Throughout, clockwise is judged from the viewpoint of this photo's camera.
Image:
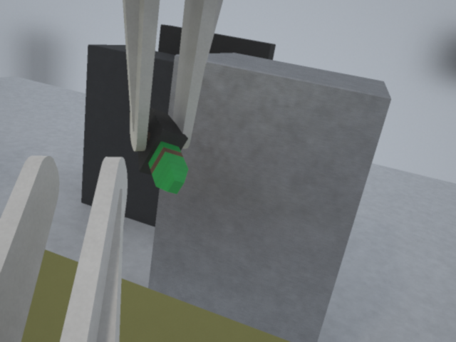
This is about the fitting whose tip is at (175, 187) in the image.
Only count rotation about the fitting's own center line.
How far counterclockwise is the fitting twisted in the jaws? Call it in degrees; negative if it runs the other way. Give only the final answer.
-22
